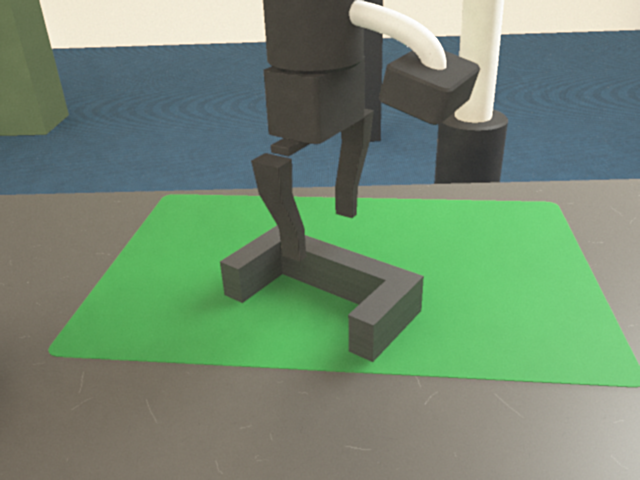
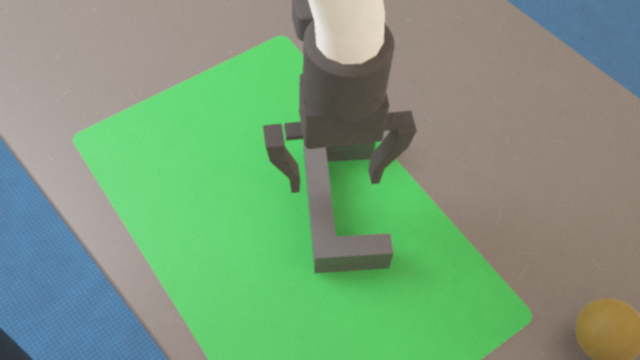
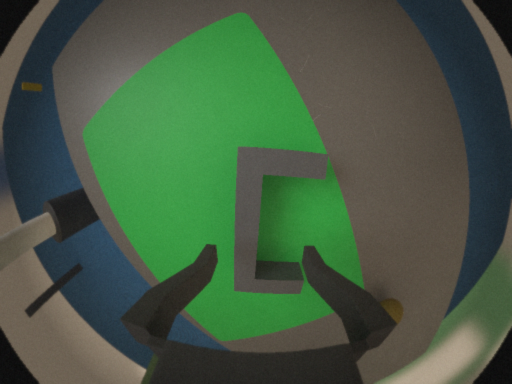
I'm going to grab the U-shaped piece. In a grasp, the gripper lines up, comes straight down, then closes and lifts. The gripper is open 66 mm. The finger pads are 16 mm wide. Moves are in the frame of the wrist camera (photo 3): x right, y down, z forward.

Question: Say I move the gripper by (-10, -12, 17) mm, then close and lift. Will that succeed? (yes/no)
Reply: no

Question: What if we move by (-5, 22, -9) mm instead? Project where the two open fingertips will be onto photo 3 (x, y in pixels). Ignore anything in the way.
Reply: (210, 283) and (297, 285)

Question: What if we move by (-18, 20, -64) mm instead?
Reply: (163, 321) and (294, 334)
